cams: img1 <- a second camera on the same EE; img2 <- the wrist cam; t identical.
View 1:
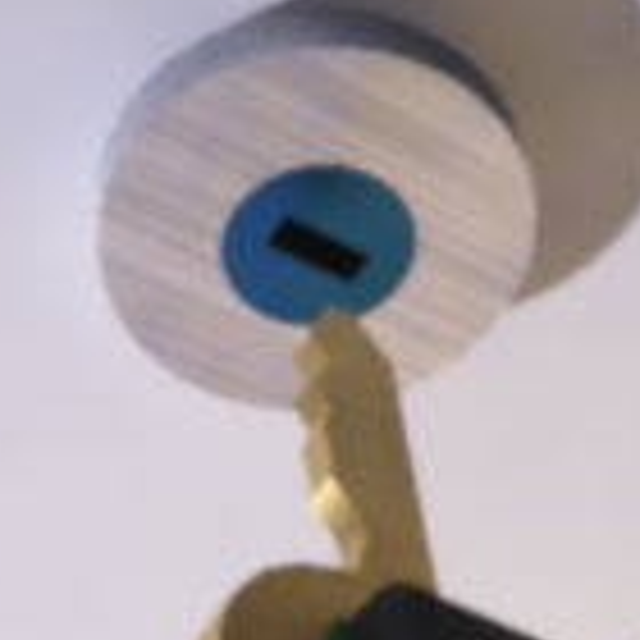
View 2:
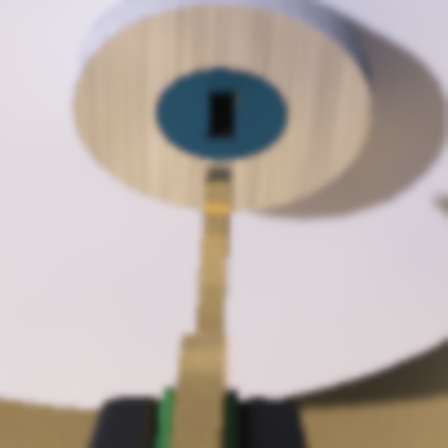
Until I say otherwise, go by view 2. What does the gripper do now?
It's lined up and straight, so slide it straight in.
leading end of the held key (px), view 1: [331, 324]
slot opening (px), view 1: [319, 250]
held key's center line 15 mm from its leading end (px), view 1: [366, 519]
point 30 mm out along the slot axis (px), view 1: [381, 633]
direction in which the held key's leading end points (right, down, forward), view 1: [-0.14, -0.83, 0.55]
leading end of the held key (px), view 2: [220, 172]
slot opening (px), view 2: [221, 115]
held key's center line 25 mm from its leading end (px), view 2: [204, 424]
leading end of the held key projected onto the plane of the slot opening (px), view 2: [221, 116]
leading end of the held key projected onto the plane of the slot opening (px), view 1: [319, 250]
